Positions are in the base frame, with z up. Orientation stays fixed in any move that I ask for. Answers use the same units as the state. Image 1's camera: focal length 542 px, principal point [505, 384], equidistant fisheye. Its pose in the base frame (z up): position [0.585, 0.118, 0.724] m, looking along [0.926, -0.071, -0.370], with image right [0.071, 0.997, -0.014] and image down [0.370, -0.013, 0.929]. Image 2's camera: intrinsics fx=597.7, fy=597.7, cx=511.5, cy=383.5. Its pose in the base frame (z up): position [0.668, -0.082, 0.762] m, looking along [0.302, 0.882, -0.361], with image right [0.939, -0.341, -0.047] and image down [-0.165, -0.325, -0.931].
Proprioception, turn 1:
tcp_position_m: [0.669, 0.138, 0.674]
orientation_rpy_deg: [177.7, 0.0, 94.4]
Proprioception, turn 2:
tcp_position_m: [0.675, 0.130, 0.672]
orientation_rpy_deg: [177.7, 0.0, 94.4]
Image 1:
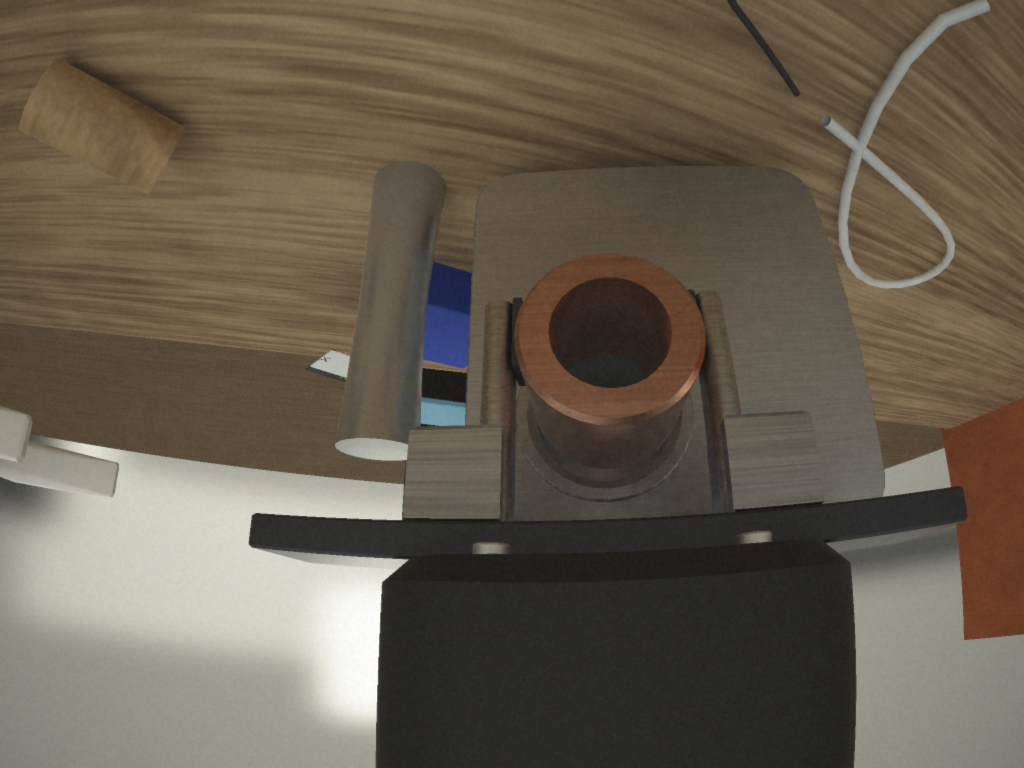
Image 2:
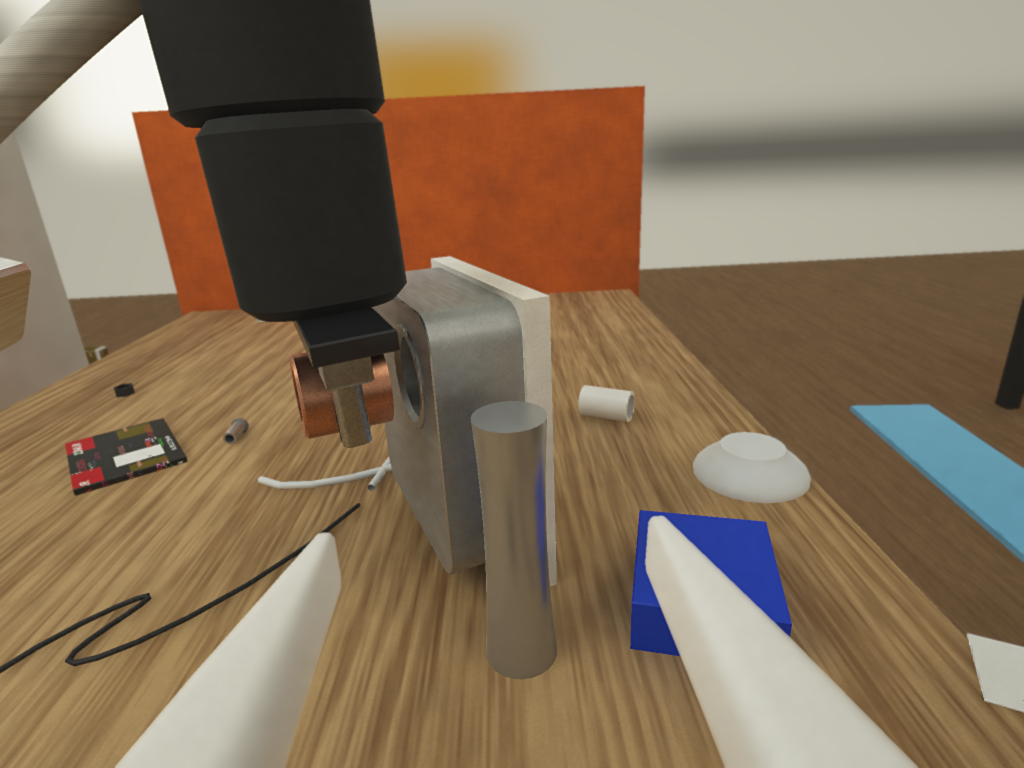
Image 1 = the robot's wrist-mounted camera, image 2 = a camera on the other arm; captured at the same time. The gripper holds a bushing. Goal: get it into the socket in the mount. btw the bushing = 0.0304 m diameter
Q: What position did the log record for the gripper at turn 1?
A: [0.669, 0.138, 0.674]
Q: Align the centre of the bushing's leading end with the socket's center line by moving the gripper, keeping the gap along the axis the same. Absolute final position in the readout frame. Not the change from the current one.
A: [0.675, 0.130, 0.672]
